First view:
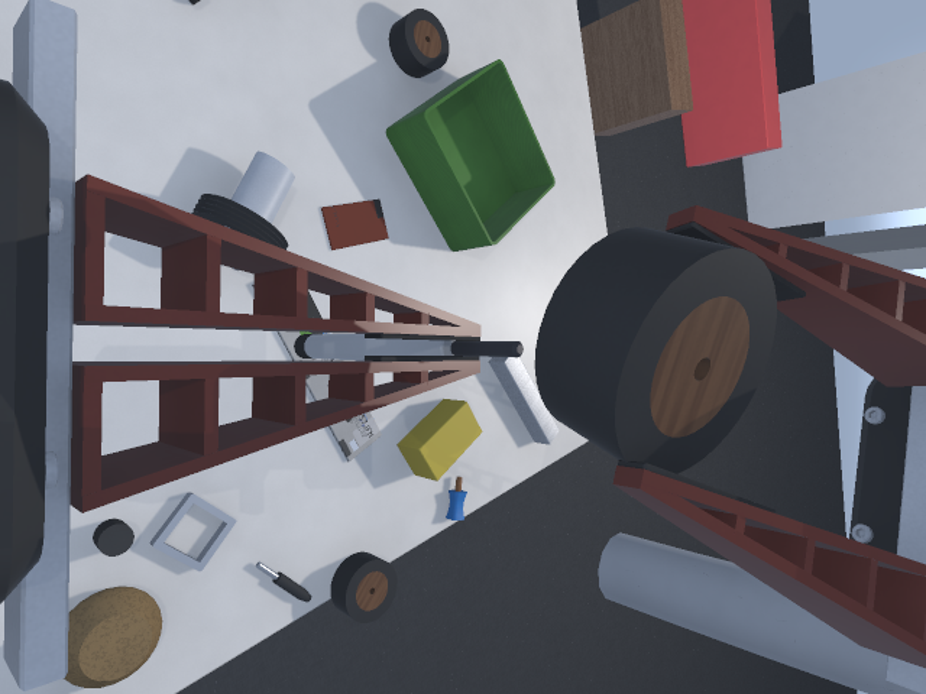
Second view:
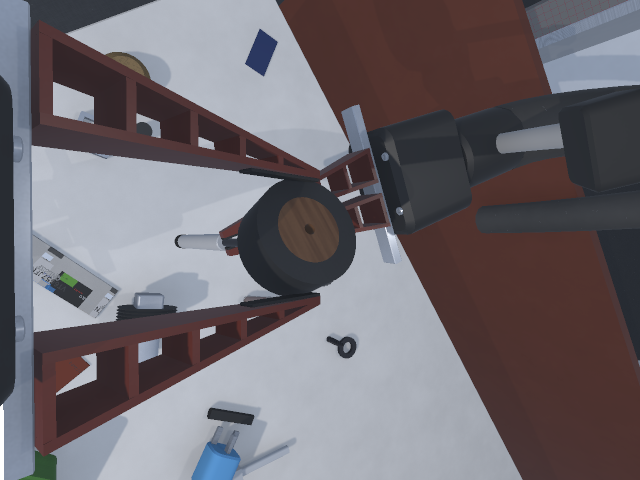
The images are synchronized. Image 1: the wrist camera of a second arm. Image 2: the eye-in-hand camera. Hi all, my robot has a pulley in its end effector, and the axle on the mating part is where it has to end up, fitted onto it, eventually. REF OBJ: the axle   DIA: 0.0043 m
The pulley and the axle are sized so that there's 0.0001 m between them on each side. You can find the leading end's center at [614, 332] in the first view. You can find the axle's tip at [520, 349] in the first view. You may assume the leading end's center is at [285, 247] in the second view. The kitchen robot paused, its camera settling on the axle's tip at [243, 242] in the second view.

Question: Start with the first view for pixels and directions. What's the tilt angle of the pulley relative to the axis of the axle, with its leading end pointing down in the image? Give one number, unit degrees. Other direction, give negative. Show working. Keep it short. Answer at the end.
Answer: Leading end at [614, 332]
20 mm back along its center line: [695, 366]
If it were straight, that would be at [708, 331]
The difference has a component of 35.4 px down in the image
At about 5.45 px/mm, that's 35.4 / 5.45 = 6.5 mm
Its back end leans asin(6.5 / 20) = 19° that way, so its leading end points up in the image
Final answer: -19

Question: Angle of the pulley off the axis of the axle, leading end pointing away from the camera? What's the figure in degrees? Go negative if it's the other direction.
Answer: 7

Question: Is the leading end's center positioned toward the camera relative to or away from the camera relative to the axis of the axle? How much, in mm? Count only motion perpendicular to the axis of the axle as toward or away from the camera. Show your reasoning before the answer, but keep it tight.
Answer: The first view: leading end at [614, 332], axle at [520, 349]
The second view: leading end at [285, 247], axle at [243, 242]
Let g be the gap along the axis, d the offset away from the first view's camera, and s the offset downward in the first view
s ≈ -3.9 mm
In the first view it looks 19.6 mm out along the axis: 0.74 g + 0.67 d + 0.01 s = 19.6
In the second view it looks 17.9 mm out along the axis: 0.38 g - 0.85 d - 0.36 s = 17.9
Solving: g = 31.4 mm, d = -5.4 mm
Final answer: toward, 5.4 mm

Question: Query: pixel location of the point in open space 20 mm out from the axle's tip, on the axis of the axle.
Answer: [585, 350]

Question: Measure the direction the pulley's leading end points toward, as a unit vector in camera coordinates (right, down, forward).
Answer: [-0.54, -0.33, 0.77]

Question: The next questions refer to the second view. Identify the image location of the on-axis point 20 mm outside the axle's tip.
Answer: [261, 243]

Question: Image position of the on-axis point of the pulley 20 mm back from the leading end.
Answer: [308, 230]

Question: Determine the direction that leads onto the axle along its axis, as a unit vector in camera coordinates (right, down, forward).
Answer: [-0.55, 0.00, 0.84]

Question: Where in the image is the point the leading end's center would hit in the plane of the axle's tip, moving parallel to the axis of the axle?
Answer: [255, 246]

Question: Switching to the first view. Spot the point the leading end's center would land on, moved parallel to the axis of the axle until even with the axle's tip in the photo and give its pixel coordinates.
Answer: [506, 333]

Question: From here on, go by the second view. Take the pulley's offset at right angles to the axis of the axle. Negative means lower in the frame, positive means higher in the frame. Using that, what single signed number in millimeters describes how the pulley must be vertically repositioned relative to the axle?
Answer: +1.5 mm
